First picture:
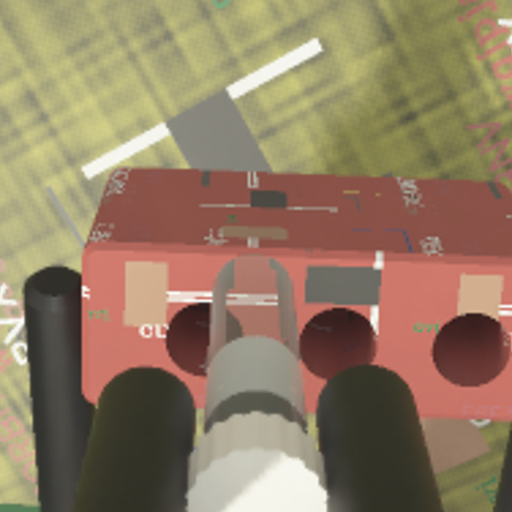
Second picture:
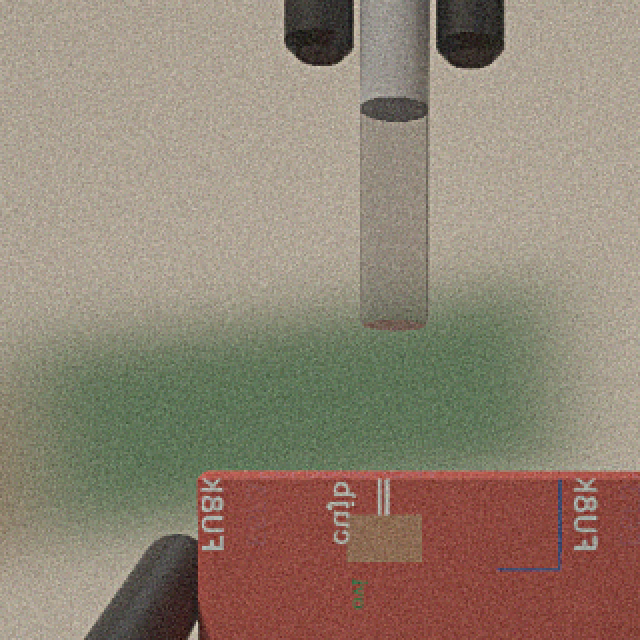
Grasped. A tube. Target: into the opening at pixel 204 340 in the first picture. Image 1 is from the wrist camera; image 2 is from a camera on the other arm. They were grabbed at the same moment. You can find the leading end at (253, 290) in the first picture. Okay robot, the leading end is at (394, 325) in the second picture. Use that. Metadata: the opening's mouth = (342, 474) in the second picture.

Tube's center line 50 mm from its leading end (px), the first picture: (255, 418)
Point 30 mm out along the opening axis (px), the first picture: (199, 406)
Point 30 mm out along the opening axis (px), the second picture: (341, 286)
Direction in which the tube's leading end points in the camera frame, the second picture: [0.00, 1.00, 0.03]
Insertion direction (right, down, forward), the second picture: [0.00, 1.00, 0.03]
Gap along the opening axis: 26.9 mm
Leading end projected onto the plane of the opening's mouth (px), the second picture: (394, 478)
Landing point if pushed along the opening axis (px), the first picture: (252, 240)
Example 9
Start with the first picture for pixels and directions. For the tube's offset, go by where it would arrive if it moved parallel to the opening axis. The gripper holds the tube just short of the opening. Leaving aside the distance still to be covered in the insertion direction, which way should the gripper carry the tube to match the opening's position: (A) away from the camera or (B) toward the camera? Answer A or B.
A
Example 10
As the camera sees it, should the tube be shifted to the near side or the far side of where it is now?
the far side
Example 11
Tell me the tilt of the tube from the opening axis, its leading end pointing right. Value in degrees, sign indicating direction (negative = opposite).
0
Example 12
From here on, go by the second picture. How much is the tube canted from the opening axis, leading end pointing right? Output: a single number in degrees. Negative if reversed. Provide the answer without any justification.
0
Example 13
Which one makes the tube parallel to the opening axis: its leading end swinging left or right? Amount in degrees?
0°
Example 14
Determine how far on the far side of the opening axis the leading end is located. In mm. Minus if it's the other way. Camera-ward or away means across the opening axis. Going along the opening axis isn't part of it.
17.0
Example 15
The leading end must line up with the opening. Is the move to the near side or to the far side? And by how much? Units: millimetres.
Near side, 17.0 mm
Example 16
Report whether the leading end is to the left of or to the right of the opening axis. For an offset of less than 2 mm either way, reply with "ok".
Right
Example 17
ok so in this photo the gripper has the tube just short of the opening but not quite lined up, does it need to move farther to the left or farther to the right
farther to the left
